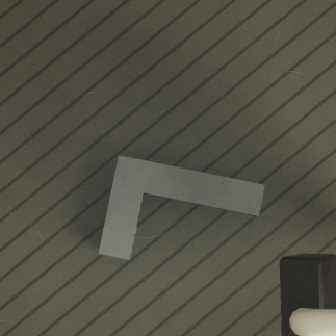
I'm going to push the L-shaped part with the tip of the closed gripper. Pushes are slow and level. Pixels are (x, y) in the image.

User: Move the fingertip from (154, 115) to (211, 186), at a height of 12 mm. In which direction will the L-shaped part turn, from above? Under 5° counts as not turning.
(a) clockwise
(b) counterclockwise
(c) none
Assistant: a
